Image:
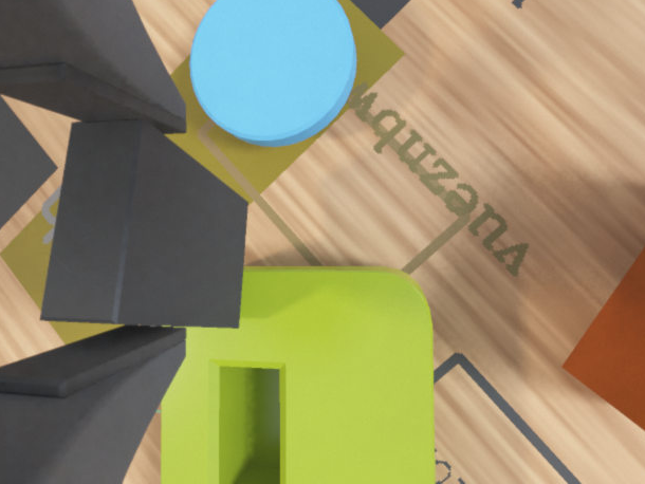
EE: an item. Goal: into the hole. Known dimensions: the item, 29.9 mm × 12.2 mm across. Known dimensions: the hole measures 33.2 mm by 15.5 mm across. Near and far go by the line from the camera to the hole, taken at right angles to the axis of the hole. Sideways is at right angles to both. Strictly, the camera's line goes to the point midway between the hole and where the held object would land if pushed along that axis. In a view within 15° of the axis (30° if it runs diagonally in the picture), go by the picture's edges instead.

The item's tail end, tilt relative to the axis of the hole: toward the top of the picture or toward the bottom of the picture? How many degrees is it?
up, 9°
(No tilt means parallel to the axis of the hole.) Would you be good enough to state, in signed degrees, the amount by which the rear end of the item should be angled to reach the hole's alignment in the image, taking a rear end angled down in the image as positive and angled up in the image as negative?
+9°
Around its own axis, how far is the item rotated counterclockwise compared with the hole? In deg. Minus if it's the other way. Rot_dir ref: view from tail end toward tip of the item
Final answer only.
-1
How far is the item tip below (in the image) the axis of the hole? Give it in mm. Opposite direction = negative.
-39.2
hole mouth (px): (246, 440)
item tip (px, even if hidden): (220, 263)
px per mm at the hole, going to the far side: 3.9
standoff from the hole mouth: 2.6 mm
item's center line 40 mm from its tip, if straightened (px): (118, 270)
